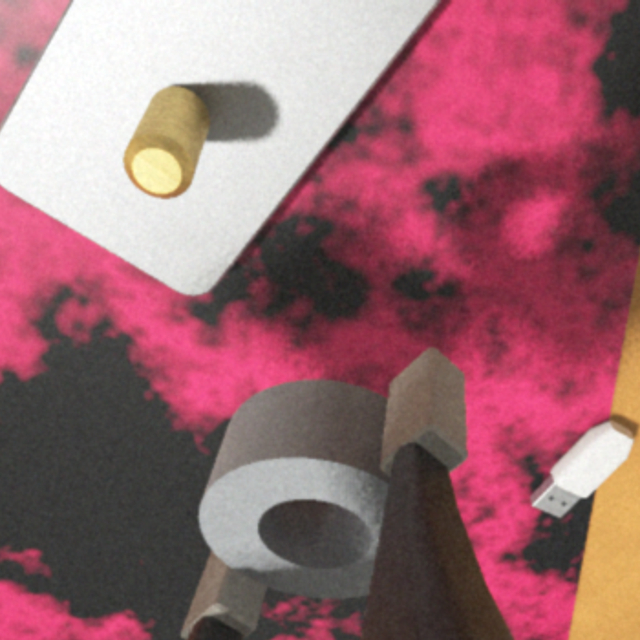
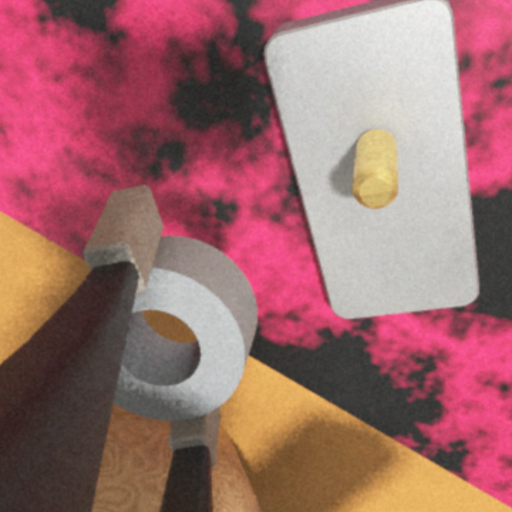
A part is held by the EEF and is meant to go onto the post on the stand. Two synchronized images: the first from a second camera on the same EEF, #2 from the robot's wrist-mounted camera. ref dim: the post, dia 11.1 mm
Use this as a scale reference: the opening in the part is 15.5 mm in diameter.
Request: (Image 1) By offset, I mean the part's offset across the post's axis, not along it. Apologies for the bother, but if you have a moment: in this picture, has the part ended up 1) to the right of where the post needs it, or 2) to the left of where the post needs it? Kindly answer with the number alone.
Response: 1
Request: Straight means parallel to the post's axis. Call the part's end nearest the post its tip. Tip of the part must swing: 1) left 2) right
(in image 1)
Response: 1
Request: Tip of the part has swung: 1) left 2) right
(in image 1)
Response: 2
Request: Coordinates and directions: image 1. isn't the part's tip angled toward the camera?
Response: yes
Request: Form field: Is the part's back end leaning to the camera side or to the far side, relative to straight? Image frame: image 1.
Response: The back end leans 6.8° to the far side.
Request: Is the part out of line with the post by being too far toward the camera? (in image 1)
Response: No
